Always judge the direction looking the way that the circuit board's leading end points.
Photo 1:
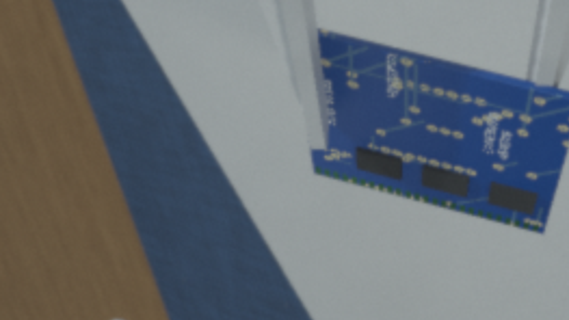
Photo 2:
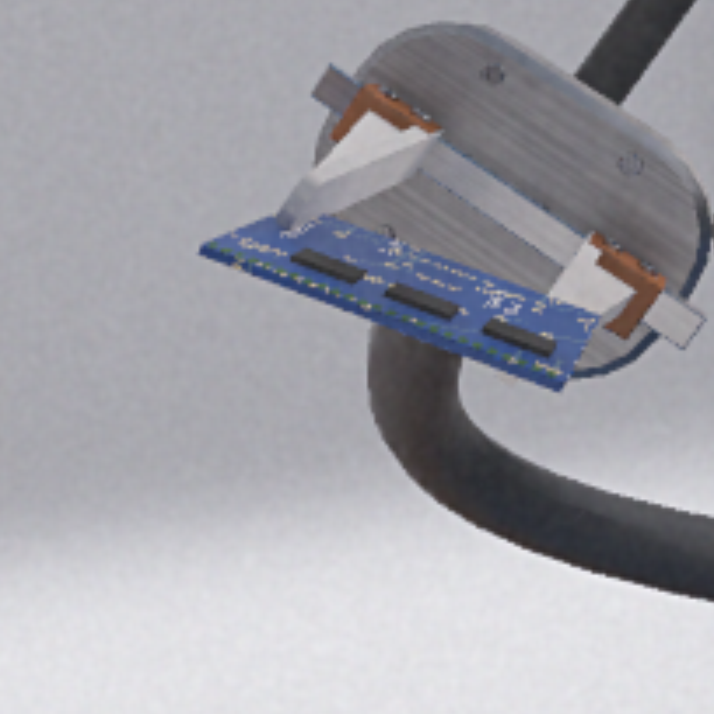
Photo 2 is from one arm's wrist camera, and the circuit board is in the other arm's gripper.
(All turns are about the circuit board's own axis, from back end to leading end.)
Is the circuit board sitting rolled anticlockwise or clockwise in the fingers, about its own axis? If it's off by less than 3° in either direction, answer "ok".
Clockwise
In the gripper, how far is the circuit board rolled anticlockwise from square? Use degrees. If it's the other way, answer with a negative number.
-15
